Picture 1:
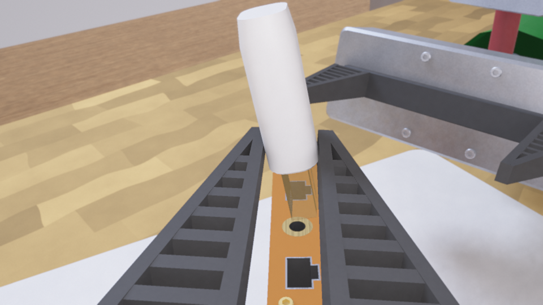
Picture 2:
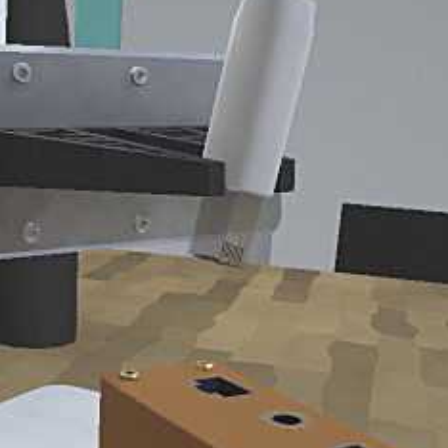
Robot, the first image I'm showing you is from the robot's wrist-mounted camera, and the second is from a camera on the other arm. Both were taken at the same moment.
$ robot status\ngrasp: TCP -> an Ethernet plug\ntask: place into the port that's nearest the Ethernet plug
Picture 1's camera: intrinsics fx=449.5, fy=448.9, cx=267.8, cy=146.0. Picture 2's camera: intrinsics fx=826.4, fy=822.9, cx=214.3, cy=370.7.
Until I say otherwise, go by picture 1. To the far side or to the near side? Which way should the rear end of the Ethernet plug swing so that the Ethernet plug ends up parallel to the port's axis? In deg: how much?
2° to the near side
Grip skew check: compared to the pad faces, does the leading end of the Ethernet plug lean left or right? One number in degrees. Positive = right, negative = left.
+13
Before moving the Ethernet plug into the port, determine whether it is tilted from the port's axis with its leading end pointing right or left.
right
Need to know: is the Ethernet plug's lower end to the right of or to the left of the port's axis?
right
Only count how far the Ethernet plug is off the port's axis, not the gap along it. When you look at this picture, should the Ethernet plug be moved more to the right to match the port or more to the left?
left
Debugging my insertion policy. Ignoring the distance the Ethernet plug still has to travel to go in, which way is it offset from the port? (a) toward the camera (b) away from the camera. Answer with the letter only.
a
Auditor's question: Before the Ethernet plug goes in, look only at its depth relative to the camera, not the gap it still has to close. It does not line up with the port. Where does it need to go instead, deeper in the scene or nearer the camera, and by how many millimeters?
Deeper in the scene, 2.9 mm
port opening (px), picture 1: [299, 272]
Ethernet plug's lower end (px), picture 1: [304, 206]
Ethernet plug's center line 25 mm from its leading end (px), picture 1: [286, 123]
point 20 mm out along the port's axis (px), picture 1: [297, 220]
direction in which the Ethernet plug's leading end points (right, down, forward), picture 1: [0.21, 0.88, 0.43]
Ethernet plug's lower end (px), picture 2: [216, 260]
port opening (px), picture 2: [222, 386]
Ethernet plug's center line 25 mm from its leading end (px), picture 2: [245, 139]
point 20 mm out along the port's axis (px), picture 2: [229, 296]
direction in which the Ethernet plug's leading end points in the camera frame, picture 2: [-0.23, 0.94, 0.23]
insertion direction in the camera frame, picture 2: [-0.07, 0.95, 0.29]
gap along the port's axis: 27.2 mm
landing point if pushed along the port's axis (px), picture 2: [207, 383]
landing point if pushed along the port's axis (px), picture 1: [305, 279]
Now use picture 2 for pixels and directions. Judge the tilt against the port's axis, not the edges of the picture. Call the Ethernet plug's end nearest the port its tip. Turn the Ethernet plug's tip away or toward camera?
away
